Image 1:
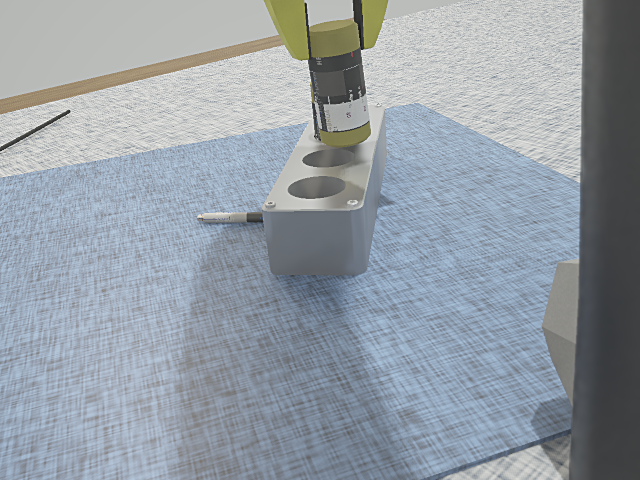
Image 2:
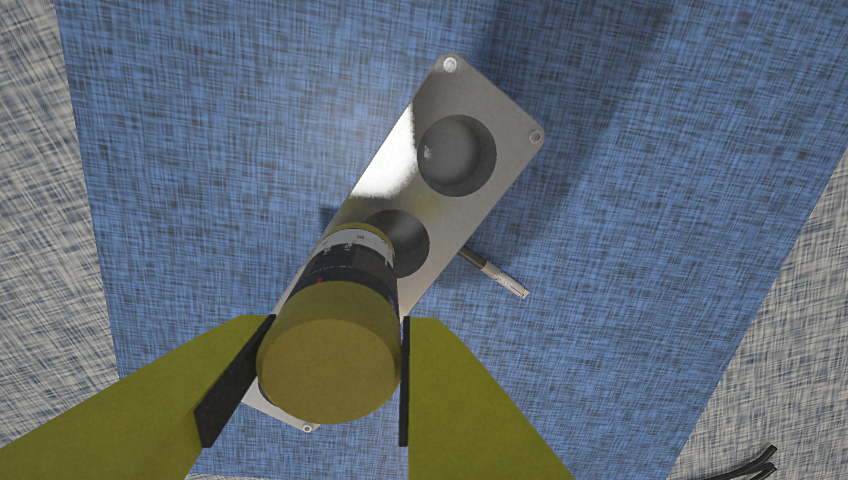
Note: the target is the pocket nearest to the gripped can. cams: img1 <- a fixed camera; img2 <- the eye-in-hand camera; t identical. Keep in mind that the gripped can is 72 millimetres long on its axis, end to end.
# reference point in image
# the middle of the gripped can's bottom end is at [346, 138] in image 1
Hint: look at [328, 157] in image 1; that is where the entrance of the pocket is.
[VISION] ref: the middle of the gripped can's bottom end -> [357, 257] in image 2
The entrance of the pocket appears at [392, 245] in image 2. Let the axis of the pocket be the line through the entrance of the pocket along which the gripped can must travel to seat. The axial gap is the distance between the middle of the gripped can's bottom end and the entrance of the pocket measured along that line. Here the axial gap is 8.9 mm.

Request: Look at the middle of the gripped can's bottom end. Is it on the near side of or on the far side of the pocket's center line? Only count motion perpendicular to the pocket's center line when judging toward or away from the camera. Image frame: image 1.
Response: Far side
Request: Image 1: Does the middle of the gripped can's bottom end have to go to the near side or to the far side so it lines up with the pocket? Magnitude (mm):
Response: Near side, 9.0 mm
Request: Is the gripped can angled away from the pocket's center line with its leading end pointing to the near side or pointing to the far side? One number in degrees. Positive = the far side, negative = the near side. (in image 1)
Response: 1.9
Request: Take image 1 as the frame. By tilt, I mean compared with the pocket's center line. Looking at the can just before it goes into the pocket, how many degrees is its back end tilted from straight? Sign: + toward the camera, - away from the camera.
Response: +1.9°
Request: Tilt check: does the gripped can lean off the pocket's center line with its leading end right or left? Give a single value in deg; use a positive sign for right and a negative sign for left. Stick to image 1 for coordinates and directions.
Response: 4.1
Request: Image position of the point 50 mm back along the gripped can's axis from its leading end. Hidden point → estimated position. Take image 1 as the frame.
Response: [335, 62]
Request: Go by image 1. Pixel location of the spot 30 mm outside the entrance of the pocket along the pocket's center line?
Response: [324, 112]
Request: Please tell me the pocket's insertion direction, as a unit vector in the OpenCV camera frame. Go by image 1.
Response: [0.09, 0.89, 0.45]
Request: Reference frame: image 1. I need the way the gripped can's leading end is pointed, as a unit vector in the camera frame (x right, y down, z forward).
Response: [0.16, 0.87, 0.48]
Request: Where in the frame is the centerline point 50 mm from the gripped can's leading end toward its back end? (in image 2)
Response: [342, 320]
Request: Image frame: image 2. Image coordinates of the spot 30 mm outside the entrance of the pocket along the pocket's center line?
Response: [388, 271]
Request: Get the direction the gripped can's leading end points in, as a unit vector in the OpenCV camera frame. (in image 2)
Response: [-0.11, -0.32, 0.94]
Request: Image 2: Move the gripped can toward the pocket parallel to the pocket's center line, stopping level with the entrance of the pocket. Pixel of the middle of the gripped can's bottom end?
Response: [360, 250]
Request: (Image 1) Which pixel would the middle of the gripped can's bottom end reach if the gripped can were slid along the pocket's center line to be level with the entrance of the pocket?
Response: [347, 151]
